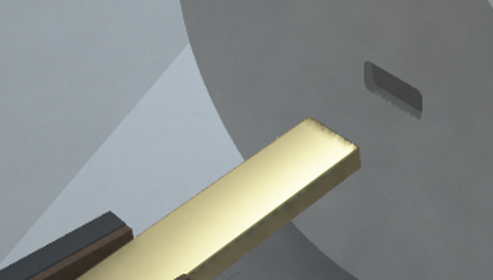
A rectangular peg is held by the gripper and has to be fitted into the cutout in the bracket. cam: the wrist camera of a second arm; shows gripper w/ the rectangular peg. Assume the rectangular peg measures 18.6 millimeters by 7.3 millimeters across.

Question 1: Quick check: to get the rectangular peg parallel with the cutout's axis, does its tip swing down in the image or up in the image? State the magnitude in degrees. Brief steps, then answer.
Tip at (337, 139)
50 mm back along its center line: (183, 251)
If it were straight, that would be at (179, 240)
The difference has a component of 11.5 px down in the image
At about 4.4 px/mm, that's 11.5 / 4.4 = 2.6 mm
Its tail end leans asin(2.6 / 50) = 3° that way, so its tip points up in the image
So: down, 3°
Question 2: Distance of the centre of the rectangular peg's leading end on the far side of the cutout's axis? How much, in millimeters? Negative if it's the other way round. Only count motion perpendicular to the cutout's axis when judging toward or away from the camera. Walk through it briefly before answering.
Tip at (337, 139), cutout at (392, 90)
Gap along the axis ≈ 20.2 mm
Pushed straight in, it lands at (392, 104)
Its miss has a component of 7.8 px away from the camera
Scale that way ≈ 2.21 px/mm
Offset = 7.8 / 2.21 = 3.5 mm
So: 3.5
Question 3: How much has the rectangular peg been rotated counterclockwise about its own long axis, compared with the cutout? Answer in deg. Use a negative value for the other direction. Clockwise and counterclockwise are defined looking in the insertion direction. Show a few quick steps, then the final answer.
Across its tip, its midline runs from (314, 125) to (360, 154)
Matched to the cutout, that would run from (314, 125) to (360, 154)
So it's rolled about 0°
So: 0
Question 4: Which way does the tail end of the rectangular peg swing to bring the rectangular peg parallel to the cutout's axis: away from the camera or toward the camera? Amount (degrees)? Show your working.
If it were straight, the rectangular peg would be seen about 59° from end-on
It's seen about 61° from end-on
Its tail end leans 61 - 59 = 2° away from the camera, so its tip points toward the camera
So: toward, 2°
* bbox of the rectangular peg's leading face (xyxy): [313, 118, 360, 162]
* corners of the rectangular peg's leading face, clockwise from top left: (313, 118), (359, 147), (360, 162), (315, 133)
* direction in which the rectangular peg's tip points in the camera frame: [0.68, -0.56, 0.47]
